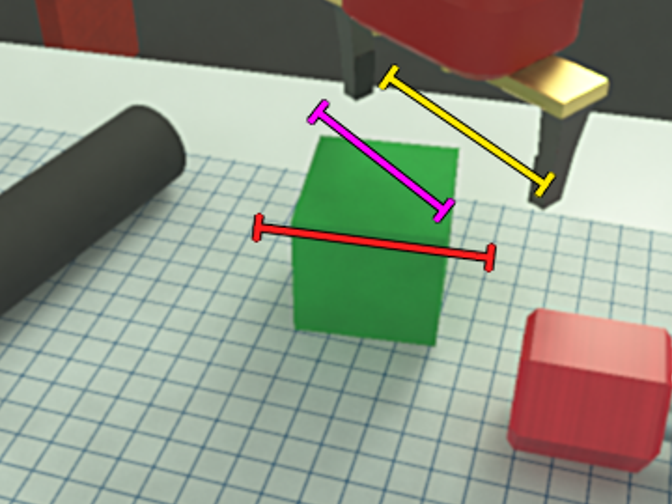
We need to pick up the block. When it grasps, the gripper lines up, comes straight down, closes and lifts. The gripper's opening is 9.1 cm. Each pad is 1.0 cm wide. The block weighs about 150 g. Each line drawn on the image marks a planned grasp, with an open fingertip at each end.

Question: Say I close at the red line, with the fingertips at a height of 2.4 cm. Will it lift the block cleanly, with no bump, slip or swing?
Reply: Yes.
